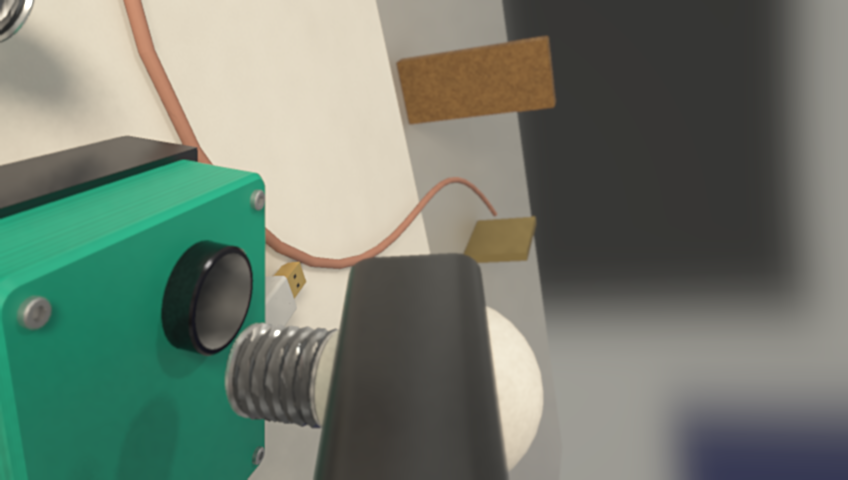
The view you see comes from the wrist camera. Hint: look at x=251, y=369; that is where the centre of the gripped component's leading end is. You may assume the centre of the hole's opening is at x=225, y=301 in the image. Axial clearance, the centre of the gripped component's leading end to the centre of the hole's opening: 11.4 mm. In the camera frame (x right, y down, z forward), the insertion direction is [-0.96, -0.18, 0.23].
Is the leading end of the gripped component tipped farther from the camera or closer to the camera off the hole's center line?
Farther

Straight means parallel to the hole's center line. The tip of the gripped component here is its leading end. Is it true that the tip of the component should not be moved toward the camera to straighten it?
No

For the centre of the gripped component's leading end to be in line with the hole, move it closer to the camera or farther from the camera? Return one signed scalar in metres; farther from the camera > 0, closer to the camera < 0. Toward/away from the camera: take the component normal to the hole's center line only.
0.0045

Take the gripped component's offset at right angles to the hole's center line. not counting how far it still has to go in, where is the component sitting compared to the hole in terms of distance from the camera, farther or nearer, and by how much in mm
nearer, 4.5 mm

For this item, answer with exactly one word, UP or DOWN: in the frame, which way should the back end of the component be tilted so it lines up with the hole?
DOWN

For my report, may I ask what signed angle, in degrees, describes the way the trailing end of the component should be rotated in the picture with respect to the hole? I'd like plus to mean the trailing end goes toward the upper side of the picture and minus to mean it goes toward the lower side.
-7°
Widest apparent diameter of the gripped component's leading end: 89 px
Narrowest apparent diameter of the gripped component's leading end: 48 px
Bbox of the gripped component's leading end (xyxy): [225, 325, 274, 414]
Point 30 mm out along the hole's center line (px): x=371, y=334
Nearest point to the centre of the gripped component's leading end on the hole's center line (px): x=278, y=313
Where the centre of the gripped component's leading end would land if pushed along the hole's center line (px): x=195, y=355
